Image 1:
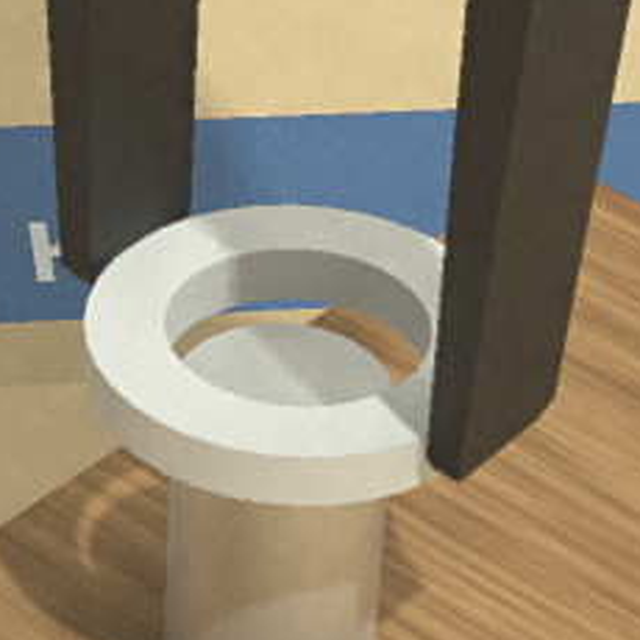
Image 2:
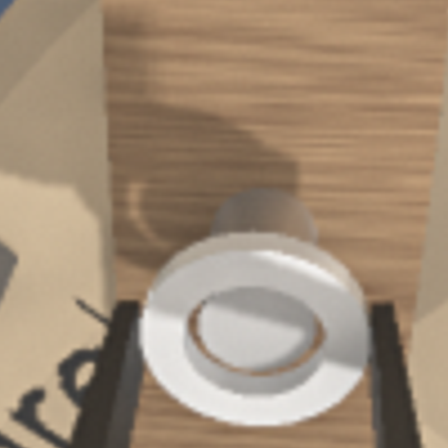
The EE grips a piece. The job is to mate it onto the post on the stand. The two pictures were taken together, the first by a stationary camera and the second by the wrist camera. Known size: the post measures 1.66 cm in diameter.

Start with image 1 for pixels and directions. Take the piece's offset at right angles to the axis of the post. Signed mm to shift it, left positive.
1 mm
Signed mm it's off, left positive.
-1 mm
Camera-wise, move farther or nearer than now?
Nearer
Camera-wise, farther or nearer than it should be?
Farther
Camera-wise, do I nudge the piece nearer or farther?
nearer
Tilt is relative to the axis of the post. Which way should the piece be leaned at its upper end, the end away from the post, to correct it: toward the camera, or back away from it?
Toward the camera
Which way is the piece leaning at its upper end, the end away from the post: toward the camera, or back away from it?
Back away from it
